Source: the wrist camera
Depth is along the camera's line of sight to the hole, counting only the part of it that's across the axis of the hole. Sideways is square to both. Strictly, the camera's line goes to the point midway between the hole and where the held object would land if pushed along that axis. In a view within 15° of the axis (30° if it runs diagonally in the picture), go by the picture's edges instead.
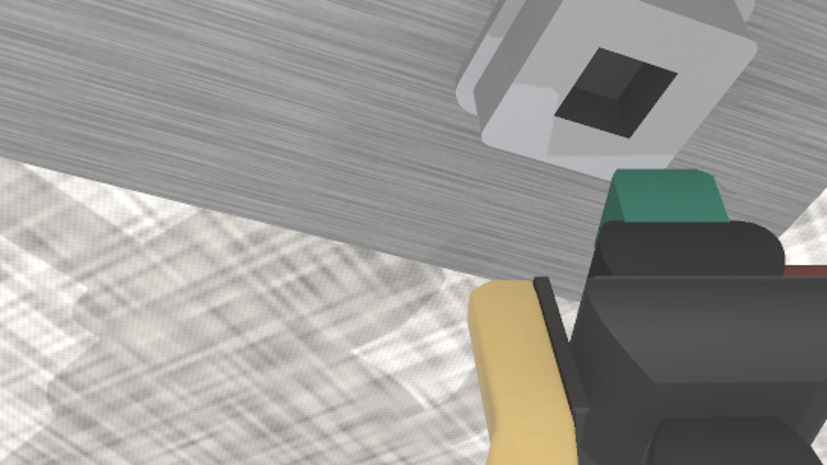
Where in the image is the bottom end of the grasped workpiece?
[647, 197]

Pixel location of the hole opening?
[614, 94]

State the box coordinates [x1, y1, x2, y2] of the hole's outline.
[553, 47, 678, 138]

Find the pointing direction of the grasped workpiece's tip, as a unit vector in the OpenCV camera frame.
[-0.03, -0.72, 0.69]

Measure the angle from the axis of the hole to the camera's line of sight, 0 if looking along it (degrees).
41

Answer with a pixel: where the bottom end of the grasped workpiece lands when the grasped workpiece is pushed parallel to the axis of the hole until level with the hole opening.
[611, 85]

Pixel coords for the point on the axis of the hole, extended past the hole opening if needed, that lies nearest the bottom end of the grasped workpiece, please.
[651, 207]

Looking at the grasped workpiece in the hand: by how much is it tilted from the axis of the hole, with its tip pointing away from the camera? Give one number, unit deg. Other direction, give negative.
-1

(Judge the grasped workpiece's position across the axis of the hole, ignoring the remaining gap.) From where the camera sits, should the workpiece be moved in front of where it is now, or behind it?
behind

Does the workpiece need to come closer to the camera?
No.

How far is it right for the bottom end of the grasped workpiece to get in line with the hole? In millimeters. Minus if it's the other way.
0.1

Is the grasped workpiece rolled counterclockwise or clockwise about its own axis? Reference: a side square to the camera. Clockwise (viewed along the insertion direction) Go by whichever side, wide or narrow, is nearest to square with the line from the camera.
Clockwise

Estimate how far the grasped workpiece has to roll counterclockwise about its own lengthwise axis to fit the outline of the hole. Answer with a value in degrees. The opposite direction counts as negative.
-20
